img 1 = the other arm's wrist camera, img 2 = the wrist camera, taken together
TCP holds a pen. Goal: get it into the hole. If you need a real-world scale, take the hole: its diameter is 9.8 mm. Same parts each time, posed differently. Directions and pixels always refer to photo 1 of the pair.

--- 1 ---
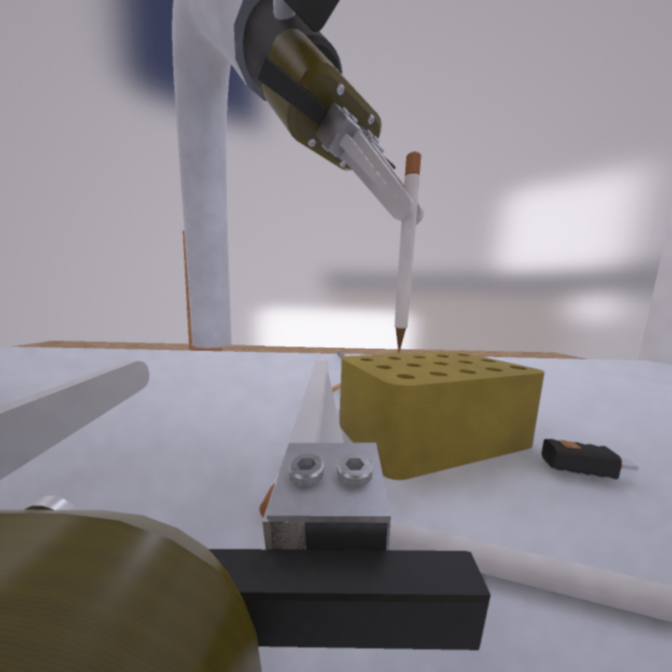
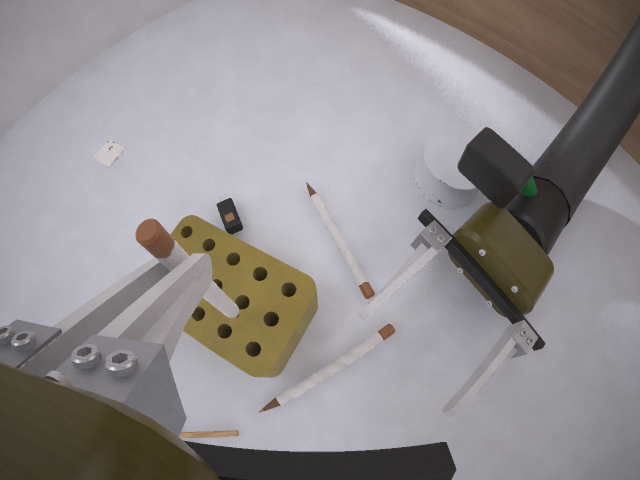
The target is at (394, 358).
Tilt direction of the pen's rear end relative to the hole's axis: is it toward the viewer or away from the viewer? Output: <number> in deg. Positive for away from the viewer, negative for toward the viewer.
-1

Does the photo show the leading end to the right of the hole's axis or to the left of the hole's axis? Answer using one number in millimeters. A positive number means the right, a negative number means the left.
2.8

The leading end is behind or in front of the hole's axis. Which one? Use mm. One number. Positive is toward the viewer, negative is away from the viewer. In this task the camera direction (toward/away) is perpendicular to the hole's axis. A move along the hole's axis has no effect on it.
13.3

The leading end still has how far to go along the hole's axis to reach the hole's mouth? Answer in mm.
5.9 mm

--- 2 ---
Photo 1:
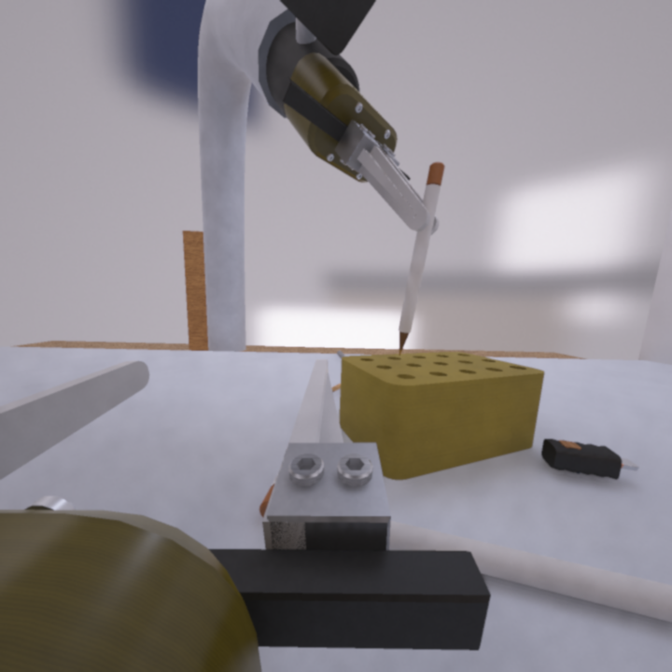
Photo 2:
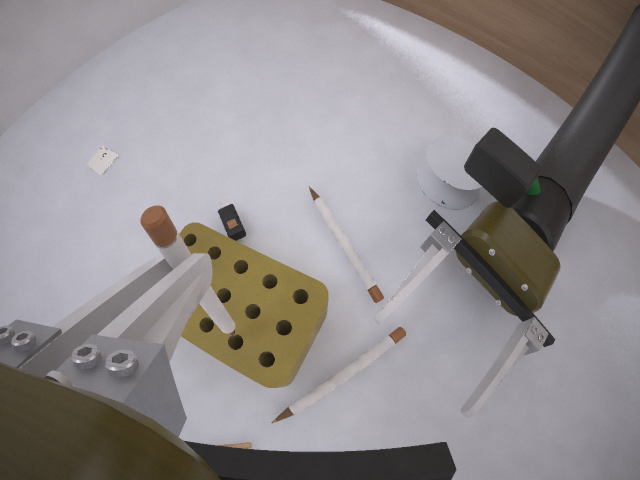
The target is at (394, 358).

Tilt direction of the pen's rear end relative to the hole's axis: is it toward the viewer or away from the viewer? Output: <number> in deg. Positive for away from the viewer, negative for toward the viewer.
-5

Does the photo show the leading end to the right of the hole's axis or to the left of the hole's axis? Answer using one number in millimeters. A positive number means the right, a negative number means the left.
3.4

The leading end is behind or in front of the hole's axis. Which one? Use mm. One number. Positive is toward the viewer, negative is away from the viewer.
1.8

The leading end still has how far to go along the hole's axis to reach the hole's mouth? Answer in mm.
2.7 mm

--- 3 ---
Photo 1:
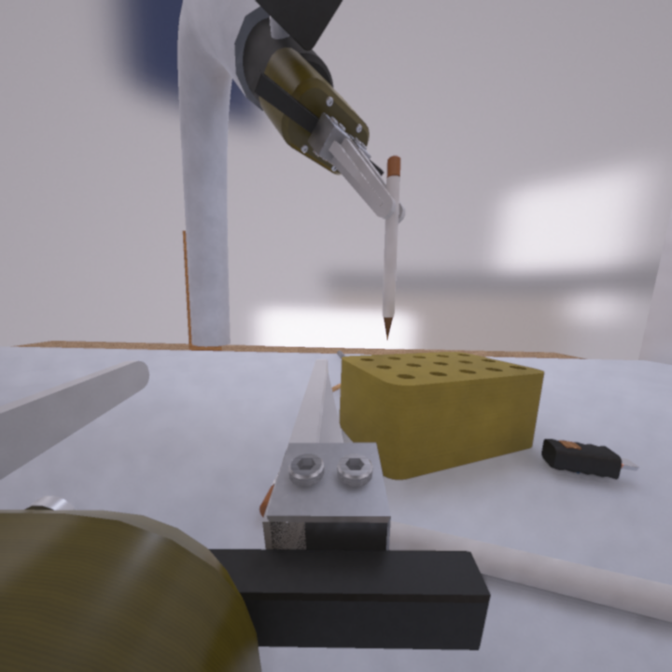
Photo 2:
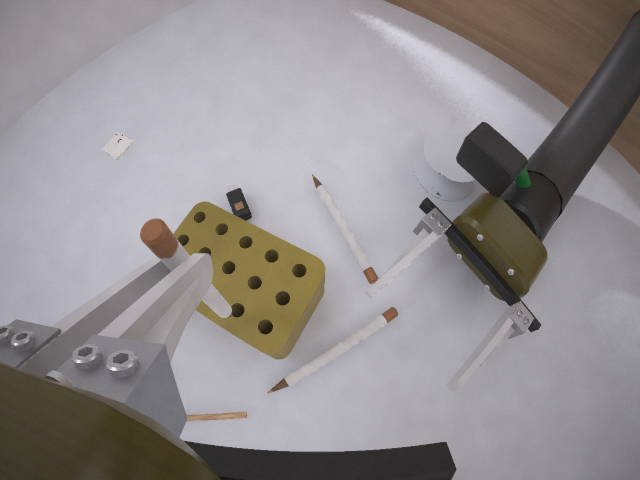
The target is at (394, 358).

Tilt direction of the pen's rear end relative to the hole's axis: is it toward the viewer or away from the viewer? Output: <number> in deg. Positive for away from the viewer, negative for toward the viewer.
-3

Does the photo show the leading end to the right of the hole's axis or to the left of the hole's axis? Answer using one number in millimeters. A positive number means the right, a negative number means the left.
-5.8

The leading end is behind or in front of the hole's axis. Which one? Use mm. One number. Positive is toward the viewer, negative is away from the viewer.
-4.0

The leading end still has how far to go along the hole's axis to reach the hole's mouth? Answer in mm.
11.8 mm

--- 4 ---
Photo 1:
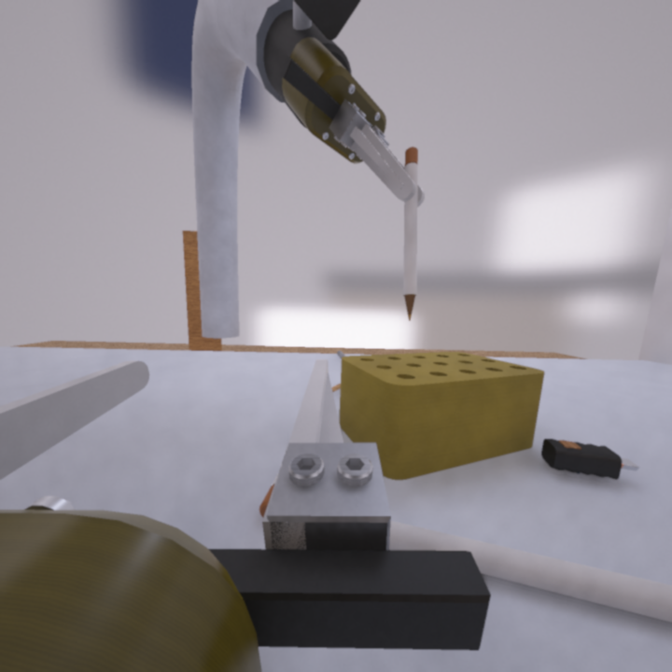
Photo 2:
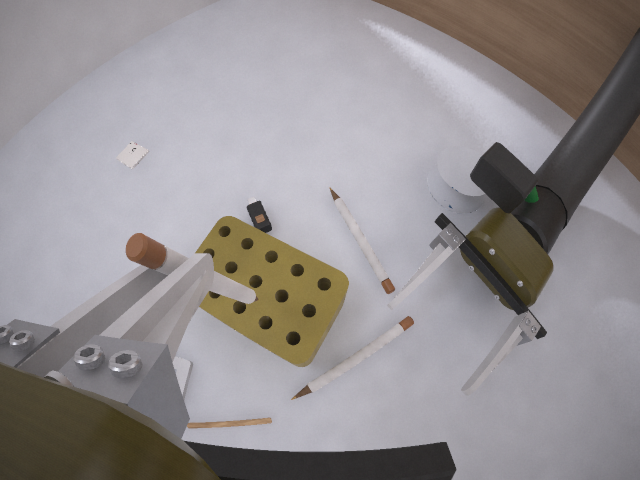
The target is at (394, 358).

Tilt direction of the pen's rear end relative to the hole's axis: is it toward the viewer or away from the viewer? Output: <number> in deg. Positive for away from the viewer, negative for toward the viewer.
10

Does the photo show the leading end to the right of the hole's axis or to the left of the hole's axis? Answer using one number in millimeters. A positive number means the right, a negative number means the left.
8.4

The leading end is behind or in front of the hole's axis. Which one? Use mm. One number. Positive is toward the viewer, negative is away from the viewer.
3.4

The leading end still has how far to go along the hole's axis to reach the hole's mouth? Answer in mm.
27.3 mm
